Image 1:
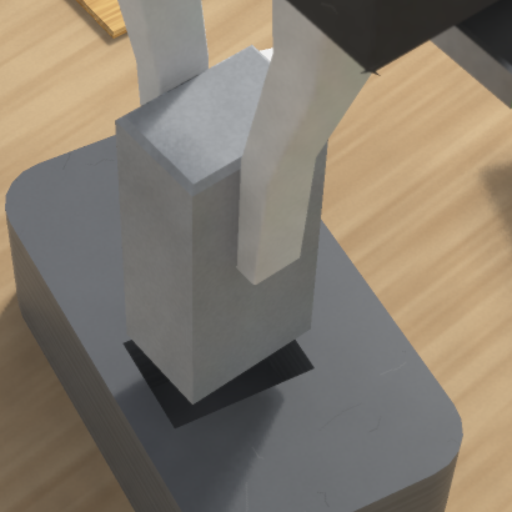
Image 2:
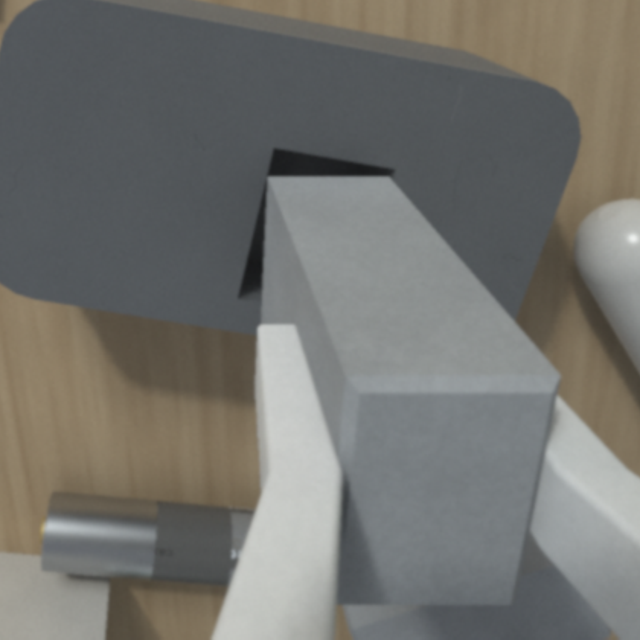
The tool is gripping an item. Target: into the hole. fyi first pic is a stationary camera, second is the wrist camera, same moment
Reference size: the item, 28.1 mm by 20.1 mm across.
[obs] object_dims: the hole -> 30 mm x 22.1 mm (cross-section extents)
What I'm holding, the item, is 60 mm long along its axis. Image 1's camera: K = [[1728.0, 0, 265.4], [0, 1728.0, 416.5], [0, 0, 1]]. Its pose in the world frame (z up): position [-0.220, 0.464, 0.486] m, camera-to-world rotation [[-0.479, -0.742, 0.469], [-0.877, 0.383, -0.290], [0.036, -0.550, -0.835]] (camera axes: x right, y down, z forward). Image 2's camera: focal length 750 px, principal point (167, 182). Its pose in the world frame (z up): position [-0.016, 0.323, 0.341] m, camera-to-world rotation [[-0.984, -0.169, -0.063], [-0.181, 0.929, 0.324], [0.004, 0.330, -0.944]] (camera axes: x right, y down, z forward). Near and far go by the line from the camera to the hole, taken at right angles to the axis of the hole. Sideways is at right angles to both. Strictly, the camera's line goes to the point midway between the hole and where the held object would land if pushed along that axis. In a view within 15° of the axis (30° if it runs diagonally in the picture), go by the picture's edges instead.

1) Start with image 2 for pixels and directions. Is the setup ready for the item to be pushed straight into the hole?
Not yet. Twist the item 10° clockwise, as seen from its rear end. Then guide it straight in.
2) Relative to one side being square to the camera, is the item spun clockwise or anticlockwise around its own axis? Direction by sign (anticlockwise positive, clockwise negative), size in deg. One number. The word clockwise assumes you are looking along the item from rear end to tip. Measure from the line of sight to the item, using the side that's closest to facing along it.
-26
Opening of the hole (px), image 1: (218, 355)
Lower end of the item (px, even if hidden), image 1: (218, 335)
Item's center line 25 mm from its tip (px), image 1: (220, 251)
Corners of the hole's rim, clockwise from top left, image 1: (122, 343), (259, 286), (314, 368), (174, 428)
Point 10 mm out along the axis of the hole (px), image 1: (219, 324)
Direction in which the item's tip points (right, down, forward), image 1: [-0.03, 0.55, 0.83]
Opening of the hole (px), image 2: (314, 236)
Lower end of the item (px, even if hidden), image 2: (321, 251)
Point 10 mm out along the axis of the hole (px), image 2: (325, 259)
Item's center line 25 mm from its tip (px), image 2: (355, 324)
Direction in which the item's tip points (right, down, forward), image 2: [0.00, -0.33, 0.94]
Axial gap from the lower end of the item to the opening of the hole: 6.7 mm
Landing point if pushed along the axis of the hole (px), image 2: (314, 236)
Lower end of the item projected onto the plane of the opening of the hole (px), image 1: (218, 355)
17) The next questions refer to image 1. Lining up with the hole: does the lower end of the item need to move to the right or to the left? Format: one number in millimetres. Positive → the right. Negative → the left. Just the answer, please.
0.0
